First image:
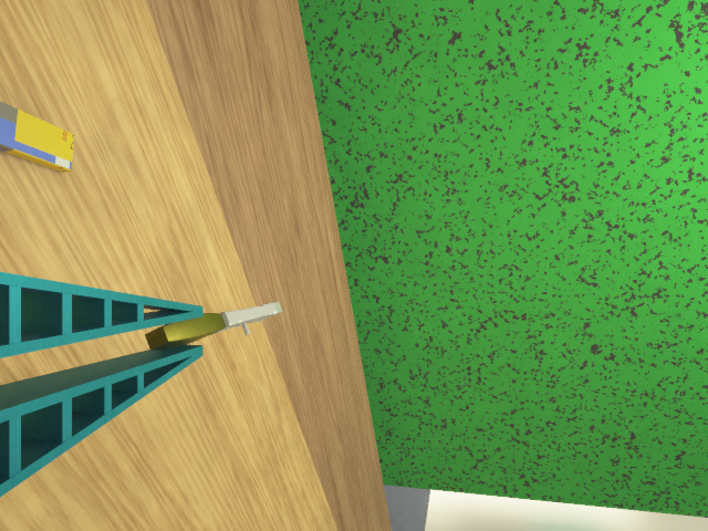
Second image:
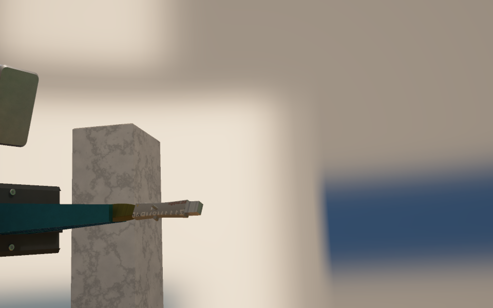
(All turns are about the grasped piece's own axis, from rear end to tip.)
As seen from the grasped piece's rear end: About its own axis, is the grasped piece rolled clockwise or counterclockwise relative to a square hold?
Counterclockwise

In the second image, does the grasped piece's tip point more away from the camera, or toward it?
Toward

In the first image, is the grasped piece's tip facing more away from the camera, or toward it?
Away
